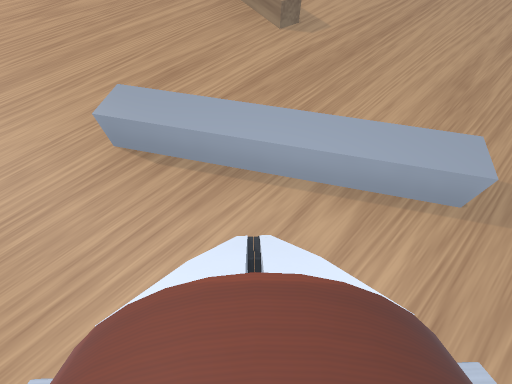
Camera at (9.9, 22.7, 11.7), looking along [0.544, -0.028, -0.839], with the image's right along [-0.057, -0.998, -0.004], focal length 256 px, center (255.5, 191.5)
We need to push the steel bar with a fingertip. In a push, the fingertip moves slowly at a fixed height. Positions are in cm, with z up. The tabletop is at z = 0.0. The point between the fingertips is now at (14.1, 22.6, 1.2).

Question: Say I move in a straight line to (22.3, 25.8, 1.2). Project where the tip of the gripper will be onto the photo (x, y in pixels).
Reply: (193, 117)

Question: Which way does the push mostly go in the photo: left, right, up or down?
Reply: up

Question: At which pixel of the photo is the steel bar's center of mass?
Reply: (278, 141)

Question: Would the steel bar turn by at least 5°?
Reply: Yes
